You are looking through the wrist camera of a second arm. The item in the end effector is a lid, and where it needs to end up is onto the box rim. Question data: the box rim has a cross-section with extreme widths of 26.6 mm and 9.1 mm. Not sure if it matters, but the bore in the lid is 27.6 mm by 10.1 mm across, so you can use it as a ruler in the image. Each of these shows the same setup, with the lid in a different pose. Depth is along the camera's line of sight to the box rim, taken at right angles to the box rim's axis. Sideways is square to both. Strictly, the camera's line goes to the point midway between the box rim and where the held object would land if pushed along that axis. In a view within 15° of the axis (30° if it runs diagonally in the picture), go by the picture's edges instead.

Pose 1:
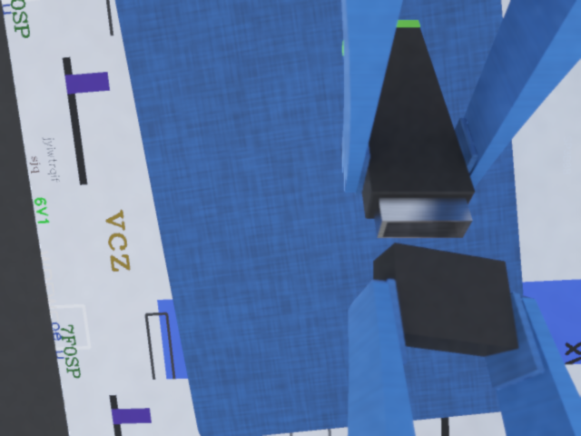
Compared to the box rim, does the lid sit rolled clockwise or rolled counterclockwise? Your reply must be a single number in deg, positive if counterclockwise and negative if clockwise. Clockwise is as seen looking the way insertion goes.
-13
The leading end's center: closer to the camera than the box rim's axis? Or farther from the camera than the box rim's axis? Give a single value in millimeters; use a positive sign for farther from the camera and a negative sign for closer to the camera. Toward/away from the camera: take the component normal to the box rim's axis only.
-6.4
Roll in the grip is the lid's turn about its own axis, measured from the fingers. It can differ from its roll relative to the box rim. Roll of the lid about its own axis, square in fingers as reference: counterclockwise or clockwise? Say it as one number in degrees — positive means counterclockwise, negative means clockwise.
0
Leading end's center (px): (437, 260)

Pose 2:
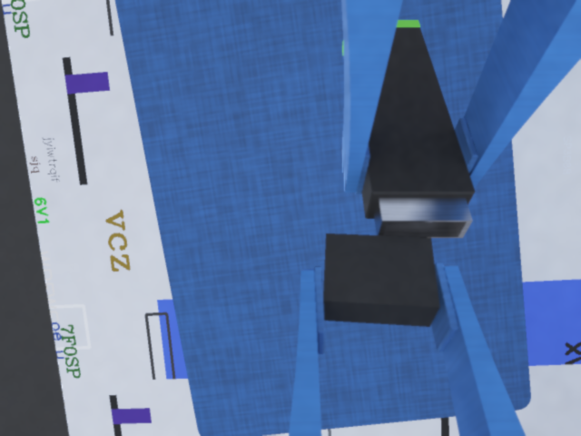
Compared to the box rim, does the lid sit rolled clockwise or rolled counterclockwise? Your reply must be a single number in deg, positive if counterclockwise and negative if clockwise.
4
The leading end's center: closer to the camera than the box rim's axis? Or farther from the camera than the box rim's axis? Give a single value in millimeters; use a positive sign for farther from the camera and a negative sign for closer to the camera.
2.9
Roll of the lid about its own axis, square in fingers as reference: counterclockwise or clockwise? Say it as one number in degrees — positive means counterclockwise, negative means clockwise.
0
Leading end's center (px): (375, 246)

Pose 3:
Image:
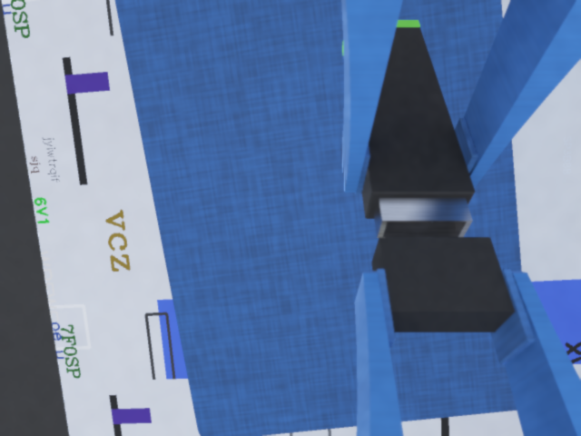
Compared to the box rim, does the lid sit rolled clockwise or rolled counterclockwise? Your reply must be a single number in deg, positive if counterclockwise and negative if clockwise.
0
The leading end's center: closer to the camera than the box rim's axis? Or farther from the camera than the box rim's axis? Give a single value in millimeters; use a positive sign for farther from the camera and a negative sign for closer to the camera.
0.0
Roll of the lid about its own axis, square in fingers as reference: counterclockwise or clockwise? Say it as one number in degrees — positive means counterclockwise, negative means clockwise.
0
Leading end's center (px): (428, 249)

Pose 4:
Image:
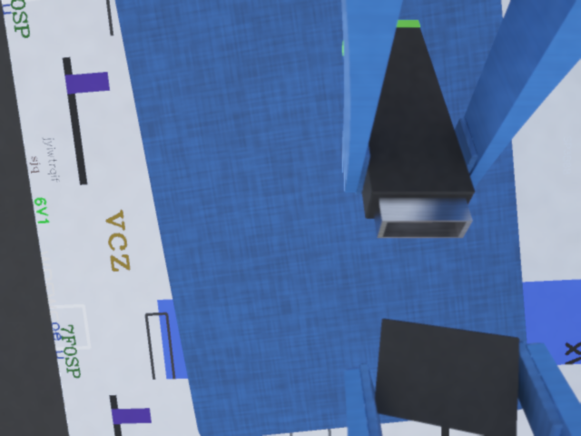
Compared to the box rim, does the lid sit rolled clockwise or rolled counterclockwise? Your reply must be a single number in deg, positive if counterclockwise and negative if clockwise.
15
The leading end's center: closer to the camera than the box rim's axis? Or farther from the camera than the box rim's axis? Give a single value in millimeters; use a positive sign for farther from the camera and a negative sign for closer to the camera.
-2.1
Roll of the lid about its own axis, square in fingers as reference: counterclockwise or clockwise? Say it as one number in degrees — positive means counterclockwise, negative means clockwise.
4
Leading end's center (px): (446, 327)

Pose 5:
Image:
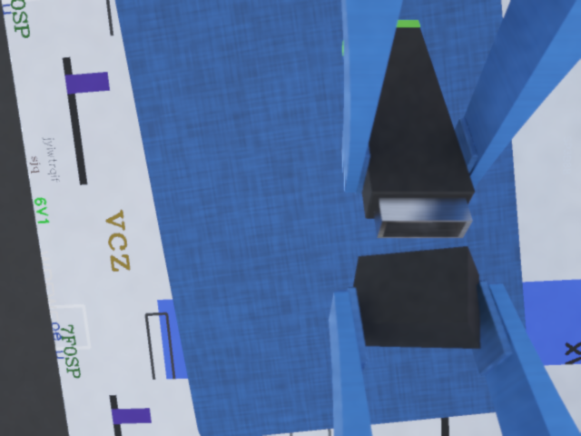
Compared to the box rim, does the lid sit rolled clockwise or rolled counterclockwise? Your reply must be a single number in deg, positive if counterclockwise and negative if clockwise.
30
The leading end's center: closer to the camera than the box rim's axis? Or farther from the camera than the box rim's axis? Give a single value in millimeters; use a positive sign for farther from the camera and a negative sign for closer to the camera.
1.0
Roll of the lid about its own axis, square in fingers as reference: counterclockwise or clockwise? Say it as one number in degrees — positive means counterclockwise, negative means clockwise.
30
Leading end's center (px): (416, 264)

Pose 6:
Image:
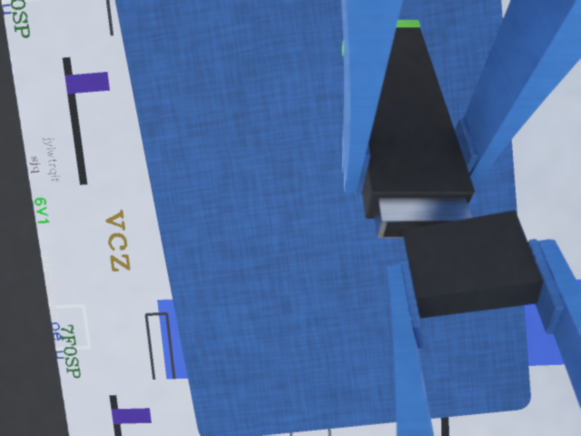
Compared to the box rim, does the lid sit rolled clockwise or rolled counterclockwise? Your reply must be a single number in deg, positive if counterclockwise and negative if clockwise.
18
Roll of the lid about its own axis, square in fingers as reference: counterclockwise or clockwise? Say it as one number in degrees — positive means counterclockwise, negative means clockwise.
0
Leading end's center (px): (457, 232)

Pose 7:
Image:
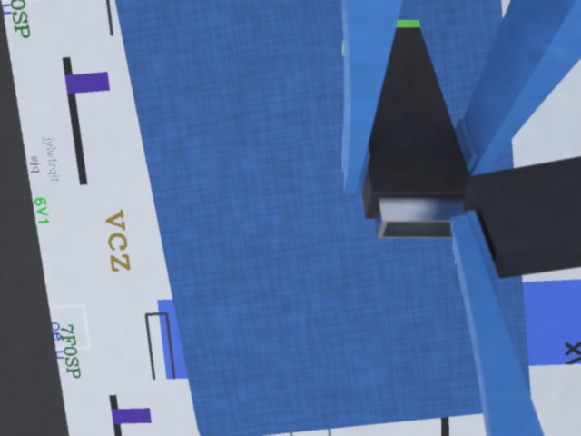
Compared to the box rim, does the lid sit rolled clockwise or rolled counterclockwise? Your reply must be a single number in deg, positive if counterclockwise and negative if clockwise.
13
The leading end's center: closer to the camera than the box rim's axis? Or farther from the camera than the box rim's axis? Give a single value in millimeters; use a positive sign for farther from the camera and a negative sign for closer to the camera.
-11.5
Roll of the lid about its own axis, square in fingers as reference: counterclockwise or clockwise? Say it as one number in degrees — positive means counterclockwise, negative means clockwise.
-6
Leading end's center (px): (527, 181)

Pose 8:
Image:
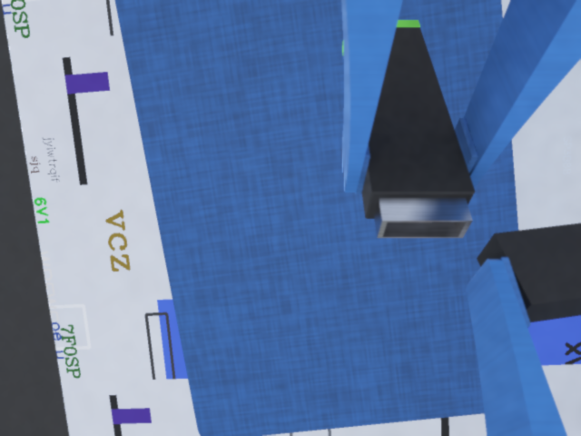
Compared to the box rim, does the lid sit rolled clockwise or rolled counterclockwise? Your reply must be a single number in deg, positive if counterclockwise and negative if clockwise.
-1
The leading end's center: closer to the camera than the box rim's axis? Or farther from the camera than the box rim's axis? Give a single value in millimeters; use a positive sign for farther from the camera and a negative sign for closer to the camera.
17.1
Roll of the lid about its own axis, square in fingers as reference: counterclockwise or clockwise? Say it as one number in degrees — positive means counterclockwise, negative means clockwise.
0
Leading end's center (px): (532, 239)
